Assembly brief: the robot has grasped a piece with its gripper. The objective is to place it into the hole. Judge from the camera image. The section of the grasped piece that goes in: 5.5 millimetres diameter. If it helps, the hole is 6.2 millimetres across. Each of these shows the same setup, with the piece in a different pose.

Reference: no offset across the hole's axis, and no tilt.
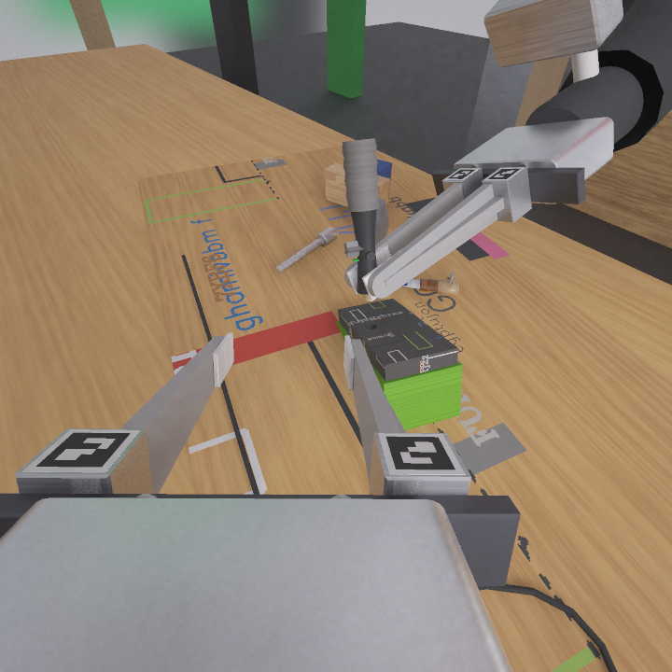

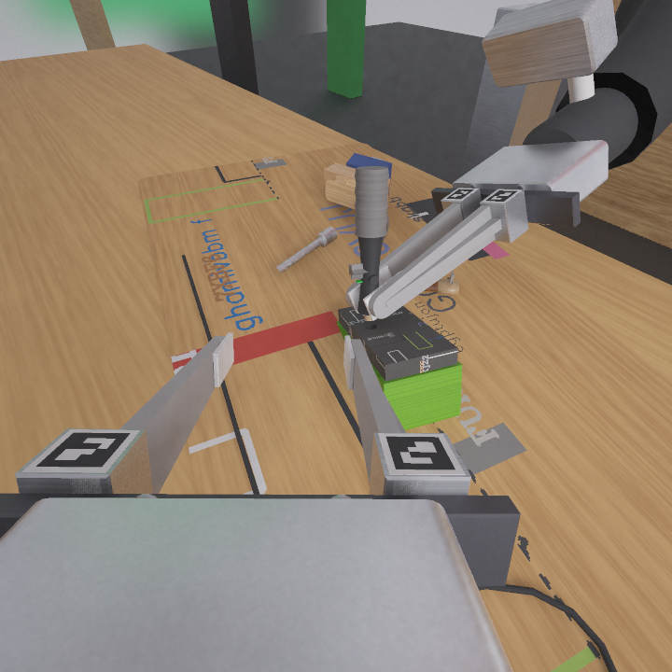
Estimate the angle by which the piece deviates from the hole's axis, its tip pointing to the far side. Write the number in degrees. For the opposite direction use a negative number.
3
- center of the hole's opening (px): (371, 327)
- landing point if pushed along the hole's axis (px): (369, 326)
